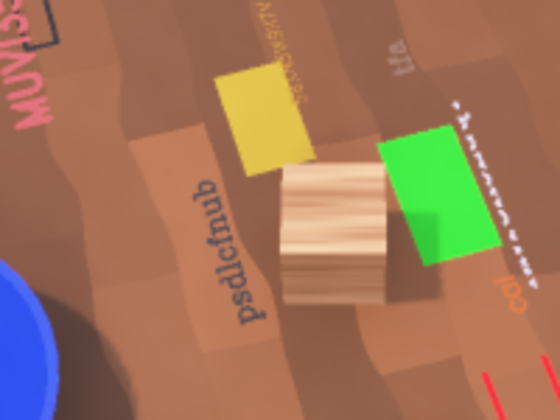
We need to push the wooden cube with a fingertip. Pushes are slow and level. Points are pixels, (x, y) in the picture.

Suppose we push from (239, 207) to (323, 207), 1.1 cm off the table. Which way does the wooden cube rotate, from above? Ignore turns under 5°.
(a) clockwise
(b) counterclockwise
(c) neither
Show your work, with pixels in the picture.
In the picture, it goes mostly right.
The center of mass is at (334, 234). Projected to the push's height, it's at (334, 246).
The push's line passes above the center of mass.
Pushing right, above the center of mass, turns it clockwise.
Answer: a
